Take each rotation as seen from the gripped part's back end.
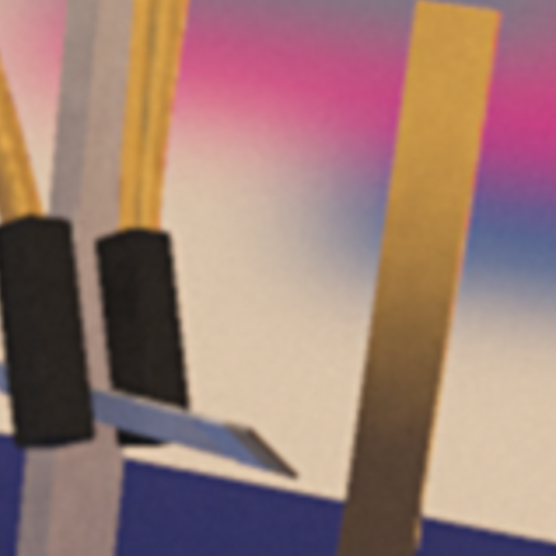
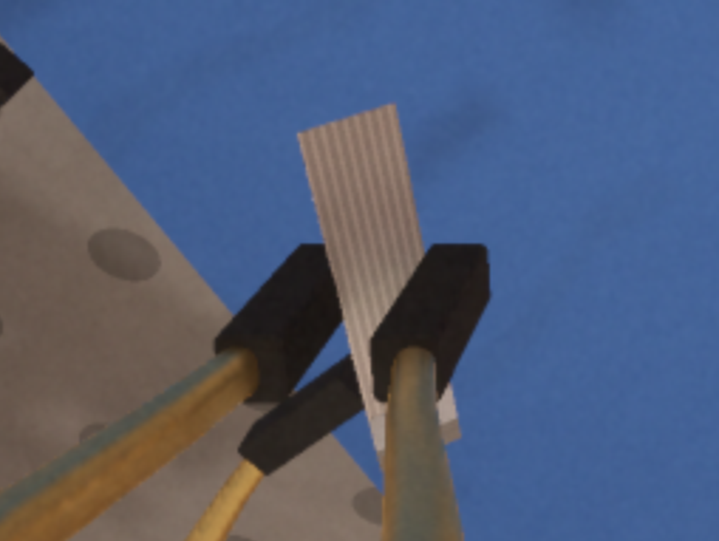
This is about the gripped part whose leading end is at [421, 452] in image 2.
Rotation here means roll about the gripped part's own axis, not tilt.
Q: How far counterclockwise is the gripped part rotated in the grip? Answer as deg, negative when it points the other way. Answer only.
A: 31.2
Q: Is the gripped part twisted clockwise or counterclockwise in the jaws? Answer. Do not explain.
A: counterclockwise
